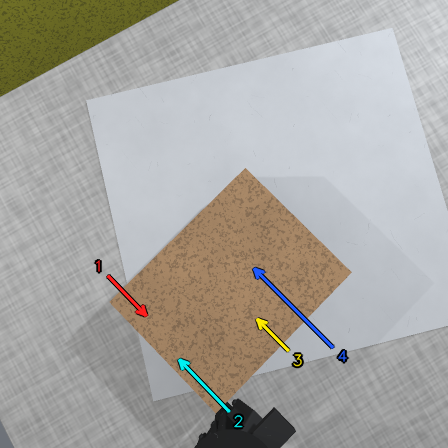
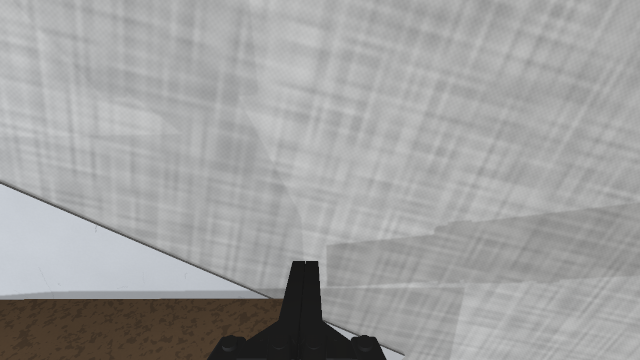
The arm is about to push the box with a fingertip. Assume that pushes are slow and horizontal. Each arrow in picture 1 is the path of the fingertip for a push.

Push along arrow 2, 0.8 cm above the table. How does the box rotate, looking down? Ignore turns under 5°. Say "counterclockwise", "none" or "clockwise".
clockwise
